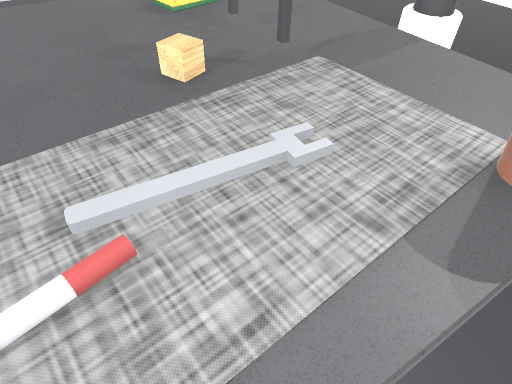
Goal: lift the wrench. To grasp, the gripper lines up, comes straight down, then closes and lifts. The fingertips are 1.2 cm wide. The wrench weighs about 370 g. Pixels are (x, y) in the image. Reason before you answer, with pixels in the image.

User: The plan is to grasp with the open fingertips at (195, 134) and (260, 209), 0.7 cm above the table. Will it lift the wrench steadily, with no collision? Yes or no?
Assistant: Way in: clear.
The fingers overlap it by 0.3 cm from their tips.
Width at the pads: 1.8 cm
Once gripped, the pads press on it head-on.
Weight: about 370 g
Center of mass: (222, 169), 0.2 cm horizontally from the middle of where it's gripped
The pads can hold that.
Answer: Yes
